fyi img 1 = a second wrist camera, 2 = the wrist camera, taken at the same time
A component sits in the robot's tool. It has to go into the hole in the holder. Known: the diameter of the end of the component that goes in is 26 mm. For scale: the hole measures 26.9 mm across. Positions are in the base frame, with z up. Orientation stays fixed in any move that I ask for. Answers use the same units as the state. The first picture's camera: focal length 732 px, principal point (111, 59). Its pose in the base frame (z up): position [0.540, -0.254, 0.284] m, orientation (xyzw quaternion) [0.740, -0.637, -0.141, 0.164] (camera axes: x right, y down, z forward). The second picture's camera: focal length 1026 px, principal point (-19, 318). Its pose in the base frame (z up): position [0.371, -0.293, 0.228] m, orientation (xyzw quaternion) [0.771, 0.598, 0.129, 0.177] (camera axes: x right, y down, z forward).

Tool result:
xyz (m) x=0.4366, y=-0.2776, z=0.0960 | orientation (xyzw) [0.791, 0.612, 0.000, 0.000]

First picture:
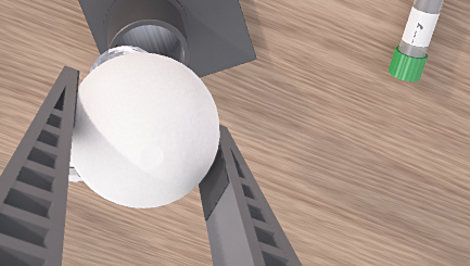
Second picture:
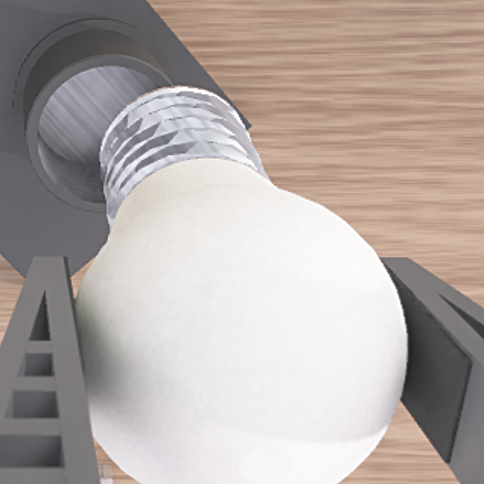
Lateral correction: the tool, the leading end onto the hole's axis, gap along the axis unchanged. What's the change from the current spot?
x=0.0006, y=-0.0095, z=0.0000
